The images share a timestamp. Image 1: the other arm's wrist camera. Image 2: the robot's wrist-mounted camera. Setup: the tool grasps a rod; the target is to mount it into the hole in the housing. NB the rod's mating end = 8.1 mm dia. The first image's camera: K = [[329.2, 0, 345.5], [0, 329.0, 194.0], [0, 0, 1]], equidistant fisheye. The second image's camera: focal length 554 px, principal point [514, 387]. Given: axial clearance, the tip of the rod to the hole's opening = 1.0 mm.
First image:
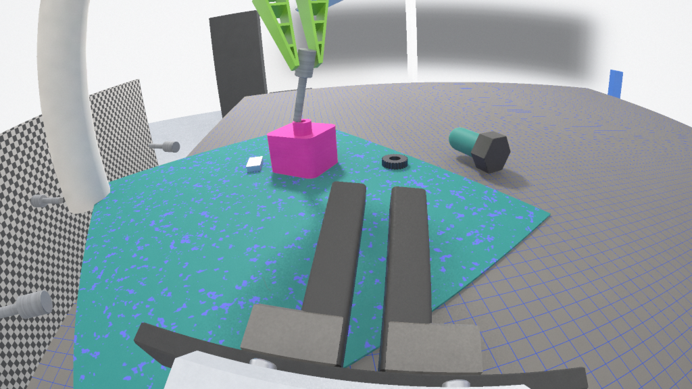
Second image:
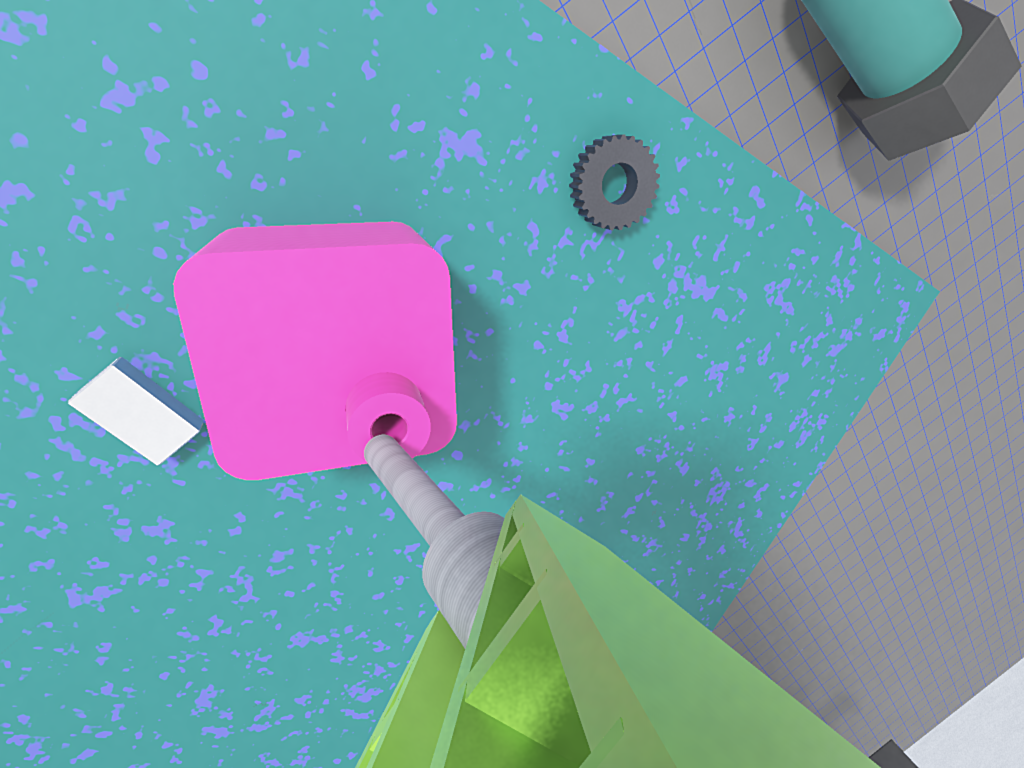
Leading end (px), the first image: [297, 121]
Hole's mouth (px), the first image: [301, 121]
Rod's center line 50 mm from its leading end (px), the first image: [303, 72]
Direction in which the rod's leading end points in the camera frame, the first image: [-0.18, 0.84, 0.50]
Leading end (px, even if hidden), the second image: [380, 450]
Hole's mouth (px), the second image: [389, 430]
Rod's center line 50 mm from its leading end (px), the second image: [479, 568]
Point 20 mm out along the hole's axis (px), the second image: [399, 474]
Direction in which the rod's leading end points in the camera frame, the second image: [-0.51, -0.29, 0.81]
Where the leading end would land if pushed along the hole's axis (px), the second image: [380, 448]
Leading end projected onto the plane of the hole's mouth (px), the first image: [297, 122]
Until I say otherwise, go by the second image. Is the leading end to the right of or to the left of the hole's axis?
Left
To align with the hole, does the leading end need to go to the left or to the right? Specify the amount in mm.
Right, 3.0 mm
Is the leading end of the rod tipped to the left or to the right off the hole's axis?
Left
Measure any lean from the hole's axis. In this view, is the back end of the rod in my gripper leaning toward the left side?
No
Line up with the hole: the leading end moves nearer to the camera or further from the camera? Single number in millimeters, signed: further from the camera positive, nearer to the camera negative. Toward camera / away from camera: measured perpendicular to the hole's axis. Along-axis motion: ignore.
-4.0
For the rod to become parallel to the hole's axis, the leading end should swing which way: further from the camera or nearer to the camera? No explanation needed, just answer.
Nearer
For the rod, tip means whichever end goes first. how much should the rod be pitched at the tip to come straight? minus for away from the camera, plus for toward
+2°
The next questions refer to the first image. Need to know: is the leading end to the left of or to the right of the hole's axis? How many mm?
Left, 4.7 mm
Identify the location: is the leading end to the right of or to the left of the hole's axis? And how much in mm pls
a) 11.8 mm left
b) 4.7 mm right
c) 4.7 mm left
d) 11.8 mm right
c
